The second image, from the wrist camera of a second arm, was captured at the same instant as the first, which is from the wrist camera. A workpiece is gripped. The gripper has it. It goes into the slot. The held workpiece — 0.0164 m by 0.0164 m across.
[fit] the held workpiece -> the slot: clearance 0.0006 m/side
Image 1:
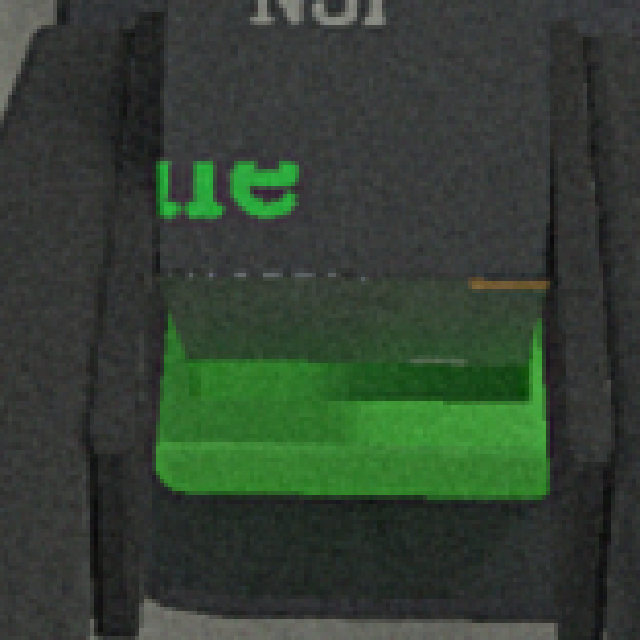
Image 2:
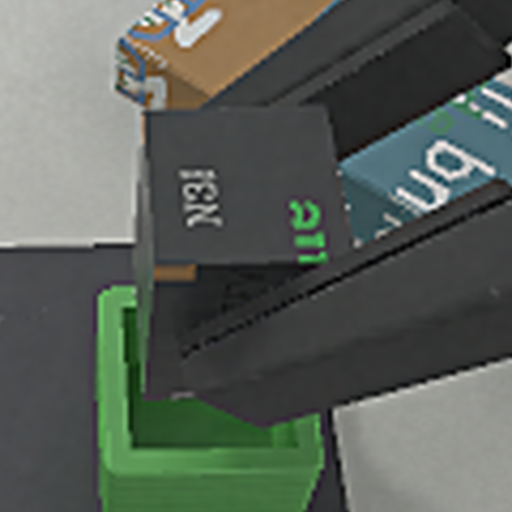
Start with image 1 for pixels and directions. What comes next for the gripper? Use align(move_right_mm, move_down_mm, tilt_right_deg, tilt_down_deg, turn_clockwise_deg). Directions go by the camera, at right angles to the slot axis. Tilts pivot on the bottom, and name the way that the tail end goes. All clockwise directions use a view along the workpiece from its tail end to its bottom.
align(0.2, -0.3, 1, 0, 0)
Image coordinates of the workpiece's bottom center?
(359, 195)
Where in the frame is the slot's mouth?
(363, 229)
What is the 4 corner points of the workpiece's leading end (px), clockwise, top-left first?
(196, 28), (528, 33), (526, 366), (187, 361)
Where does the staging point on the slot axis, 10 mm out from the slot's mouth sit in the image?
(364, 193)
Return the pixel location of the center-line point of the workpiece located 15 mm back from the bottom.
(357, 132)
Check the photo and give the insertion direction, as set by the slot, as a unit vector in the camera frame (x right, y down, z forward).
[-0.01, 0.23, 0.97]
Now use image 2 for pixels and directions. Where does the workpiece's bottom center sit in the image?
(218, 325)
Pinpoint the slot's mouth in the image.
(206, 374)
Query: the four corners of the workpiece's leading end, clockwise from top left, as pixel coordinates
(132, 259), (288, 255), (310, 397), (142, 401)
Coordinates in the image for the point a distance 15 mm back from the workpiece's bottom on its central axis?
(233, 245)
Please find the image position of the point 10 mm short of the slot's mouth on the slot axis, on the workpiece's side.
(214, 328)
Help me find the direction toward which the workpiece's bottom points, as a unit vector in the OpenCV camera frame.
[0.03, 0.57, 0.82]
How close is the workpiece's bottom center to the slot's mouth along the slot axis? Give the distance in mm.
11 mm
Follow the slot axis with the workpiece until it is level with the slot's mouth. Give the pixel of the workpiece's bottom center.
(209, 375)
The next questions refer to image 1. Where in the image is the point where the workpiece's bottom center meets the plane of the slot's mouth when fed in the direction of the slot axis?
(358, 235)
